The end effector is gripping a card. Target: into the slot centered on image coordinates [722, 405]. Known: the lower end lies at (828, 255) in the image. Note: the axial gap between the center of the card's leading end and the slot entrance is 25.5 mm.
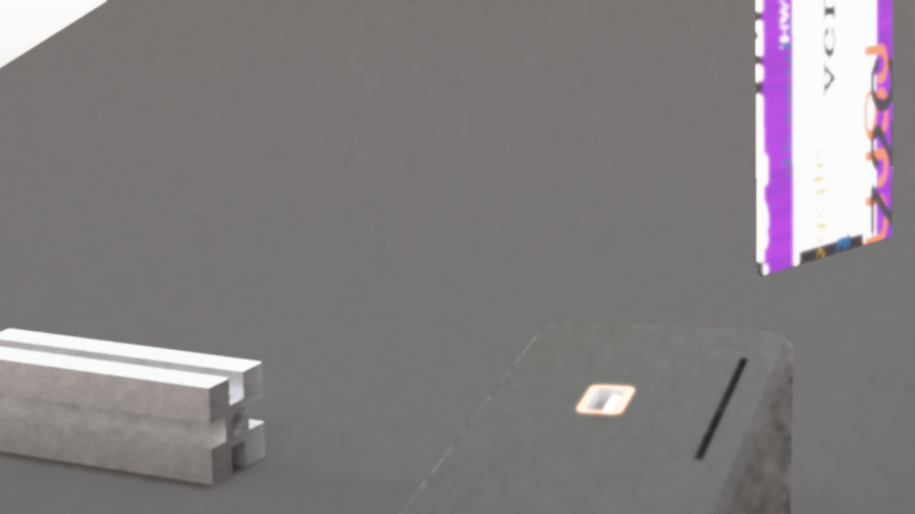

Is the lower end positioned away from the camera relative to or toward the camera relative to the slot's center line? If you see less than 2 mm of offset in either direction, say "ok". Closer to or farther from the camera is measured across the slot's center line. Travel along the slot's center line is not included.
Toward

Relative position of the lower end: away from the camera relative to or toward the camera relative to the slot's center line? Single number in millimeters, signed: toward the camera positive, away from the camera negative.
5.8

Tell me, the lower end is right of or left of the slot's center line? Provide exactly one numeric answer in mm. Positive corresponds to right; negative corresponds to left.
15.5

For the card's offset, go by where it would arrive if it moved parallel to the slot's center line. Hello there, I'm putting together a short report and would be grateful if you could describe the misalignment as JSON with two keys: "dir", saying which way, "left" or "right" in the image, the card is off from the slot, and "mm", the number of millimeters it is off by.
{"dir": "right", "mm": 15.5}

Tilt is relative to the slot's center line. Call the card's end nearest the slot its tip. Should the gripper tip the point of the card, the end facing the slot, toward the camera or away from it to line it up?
Away from it

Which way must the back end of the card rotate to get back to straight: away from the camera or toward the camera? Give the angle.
Toward the camera, 7°

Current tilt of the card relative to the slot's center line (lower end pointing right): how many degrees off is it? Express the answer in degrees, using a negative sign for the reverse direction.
1

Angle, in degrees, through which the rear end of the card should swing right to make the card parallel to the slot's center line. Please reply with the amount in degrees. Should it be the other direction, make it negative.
1

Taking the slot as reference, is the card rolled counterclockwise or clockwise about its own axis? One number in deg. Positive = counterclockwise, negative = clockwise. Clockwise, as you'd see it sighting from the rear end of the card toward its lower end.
-15

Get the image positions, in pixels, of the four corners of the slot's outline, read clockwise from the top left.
(740, 359), (747, 360), (703, 458), (694, 457)

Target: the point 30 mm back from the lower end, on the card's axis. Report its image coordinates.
(828, 52)

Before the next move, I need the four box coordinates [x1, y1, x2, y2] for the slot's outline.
[694, 359, 747, 458]

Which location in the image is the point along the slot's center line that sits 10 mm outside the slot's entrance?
(723, 343)

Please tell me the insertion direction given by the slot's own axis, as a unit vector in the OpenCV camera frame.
[0.02, 0.97, 0.25]

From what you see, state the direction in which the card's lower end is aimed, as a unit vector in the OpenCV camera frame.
[0.02, 0.99, 0.13]

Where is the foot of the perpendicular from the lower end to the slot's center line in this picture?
(724, 244)

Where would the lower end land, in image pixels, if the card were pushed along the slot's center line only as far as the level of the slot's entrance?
(825, 419)
